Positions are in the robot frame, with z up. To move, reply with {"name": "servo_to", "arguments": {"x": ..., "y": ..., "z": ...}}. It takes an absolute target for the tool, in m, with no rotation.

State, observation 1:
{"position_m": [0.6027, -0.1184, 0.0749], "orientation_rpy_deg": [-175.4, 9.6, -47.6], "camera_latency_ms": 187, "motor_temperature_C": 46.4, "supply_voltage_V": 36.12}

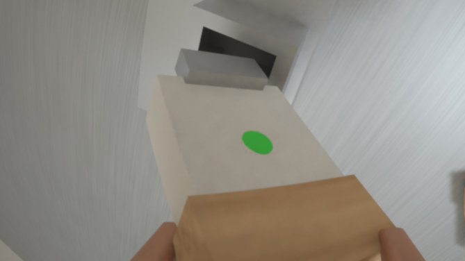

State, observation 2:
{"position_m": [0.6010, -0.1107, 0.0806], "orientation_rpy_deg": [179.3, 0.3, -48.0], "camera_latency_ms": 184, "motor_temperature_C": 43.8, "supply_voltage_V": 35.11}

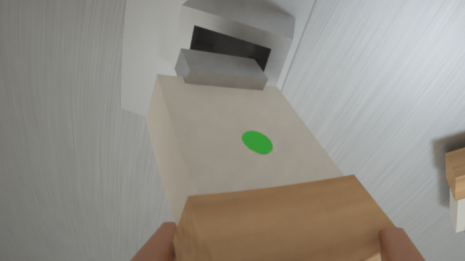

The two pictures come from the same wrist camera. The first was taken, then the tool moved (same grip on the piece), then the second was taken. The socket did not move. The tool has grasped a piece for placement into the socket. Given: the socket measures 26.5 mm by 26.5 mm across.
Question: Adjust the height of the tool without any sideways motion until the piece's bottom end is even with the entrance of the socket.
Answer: {"name": "servo_to", "arguments": {"x": 0.6010, "y": -0.1107, "z": 0.0675}}

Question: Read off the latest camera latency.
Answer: 184 ms

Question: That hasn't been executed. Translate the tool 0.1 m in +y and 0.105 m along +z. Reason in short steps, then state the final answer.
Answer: Now at [0.6010, -0.1107, 0.0806]
Move by [0.0000, 0.1000, 0.1050]
x: 0.6010 + 0.0000 = 0.6010
y: -0.1107 + 0.1000 = -0.0107
z: 0.0806 + 0.1050 = 0.1856
Final answer: {"name": "servo_to", "arguments": {"x": 0.6010, "y": -0.0107, "z": 0.1856}}
